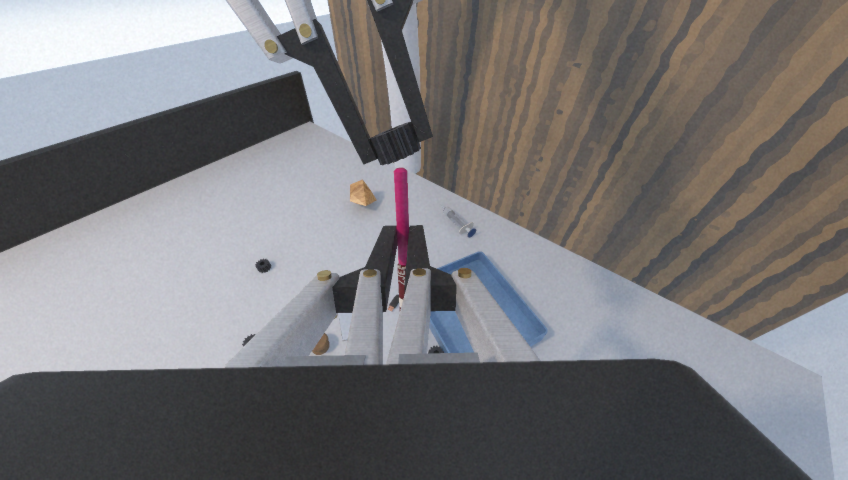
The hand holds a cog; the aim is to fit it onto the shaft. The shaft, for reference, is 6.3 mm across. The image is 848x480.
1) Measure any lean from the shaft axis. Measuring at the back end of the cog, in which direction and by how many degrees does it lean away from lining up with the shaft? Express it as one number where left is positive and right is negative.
+20°
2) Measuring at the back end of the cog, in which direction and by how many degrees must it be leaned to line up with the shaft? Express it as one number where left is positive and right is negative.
-20°
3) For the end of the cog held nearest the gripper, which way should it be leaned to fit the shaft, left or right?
right
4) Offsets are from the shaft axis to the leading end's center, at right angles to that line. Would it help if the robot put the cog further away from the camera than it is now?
No
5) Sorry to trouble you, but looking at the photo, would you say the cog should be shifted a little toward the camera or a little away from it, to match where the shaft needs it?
toward
